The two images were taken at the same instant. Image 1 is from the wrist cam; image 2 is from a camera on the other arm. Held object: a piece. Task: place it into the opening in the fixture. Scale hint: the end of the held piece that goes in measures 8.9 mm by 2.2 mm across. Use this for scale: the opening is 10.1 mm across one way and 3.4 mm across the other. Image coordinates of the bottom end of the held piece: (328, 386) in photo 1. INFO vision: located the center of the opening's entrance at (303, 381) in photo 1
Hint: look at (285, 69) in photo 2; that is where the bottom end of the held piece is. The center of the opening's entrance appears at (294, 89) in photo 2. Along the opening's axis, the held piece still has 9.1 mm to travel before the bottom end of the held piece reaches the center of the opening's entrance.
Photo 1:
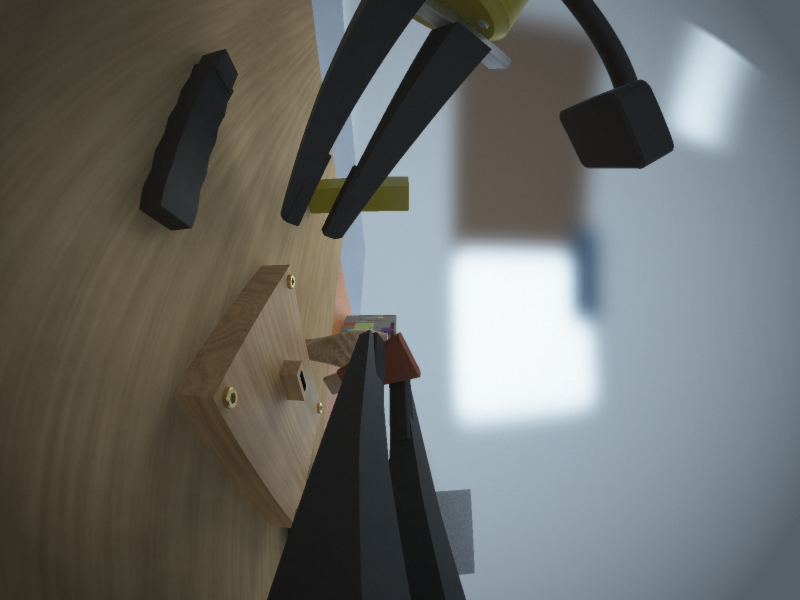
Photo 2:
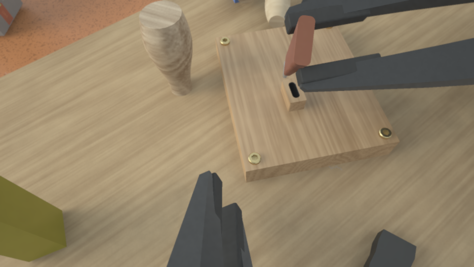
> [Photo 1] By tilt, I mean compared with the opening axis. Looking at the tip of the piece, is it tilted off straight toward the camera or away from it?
Away
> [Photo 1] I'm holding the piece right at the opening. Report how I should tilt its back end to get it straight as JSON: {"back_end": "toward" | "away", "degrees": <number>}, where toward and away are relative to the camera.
{"back_end": "away", "degrees": 18}
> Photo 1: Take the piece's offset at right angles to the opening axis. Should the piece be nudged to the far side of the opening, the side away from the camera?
No
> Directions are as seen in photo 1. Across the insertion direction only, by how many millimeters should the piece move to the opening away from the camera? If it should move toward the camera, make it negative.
-7 mm
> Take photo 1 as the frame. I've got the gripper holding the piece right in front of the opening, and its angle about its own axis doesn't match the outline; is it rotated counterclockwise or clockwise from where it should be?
It's rotated 19° clockwise from where it should be.
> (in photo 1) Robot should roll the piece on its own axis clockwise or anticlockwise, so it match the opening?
anticlockwise
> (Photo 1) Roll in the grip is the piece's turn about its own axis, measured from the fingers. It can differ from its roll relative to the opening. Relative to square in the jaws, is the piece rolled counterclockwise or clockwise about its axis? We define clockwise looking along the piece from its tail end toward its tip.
Clockwise
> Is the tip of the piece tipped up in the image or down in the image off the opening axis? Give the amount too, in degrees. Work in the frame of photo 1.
Down, 19°
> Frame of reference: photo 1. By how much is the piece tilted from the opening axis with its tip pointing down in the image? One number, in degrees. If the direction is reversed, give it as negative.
19
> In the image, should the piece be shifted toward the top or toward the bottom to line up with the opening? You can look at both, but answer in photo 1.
Toward the top
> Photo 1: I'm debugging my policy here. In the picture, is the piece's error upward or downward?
Downward
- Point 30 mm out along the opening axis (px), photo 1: (375, 382)
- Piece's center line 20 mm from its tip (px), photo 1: (368, 371)
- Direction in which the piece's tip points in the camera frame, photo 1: [-0.89, 0.40, 0.19]
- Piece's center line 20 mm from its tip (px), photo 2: (293, 56)
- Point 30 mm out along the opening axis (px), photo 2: (302, 46)
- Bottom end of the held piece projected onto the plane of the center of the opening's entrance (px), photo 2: (283, 81)
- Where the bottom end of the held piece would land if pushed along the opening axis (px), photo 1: (308, 385)
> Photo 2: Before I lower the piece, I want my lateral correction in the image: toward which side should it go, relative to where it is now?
The right.
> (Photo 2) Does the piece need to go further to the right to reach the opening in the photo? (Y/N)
Y
